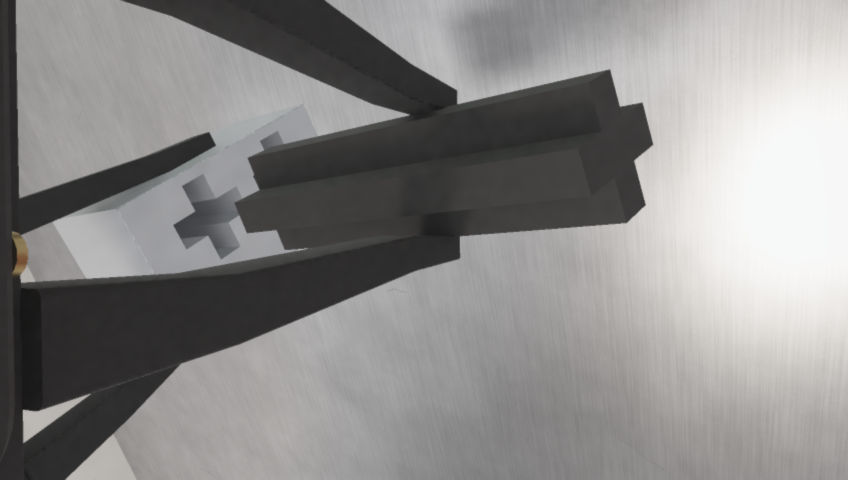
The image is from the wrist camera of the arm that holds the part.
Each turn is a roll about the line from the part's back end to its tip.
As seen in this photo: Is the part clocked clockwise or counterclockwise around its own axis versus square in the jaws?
counterclockwise
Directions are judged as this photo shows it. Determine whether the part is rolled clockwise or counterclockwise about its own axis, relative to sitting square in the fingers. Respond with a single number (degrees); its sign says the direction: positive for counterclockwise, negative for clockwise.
+23.7
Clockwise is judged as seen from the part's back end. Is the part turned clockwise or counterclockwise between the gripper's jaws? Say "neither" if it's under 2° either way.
counterclockwise
